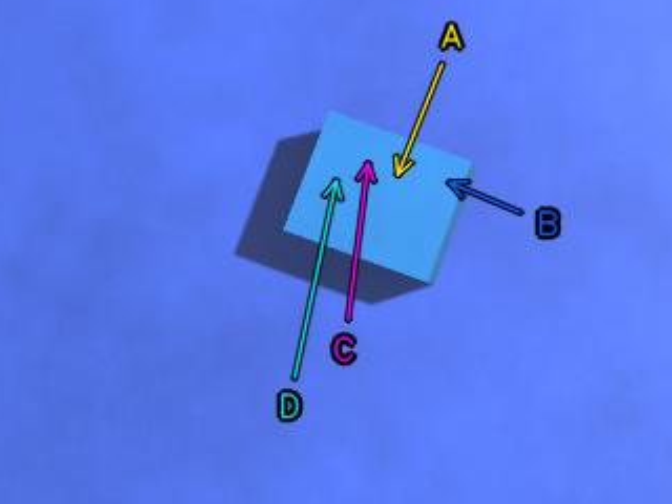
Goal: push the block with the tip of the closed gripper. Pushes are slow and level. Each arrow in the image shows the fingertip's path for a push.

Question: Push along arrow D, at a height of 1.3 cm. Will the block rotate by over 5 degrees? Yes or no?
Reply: Yes
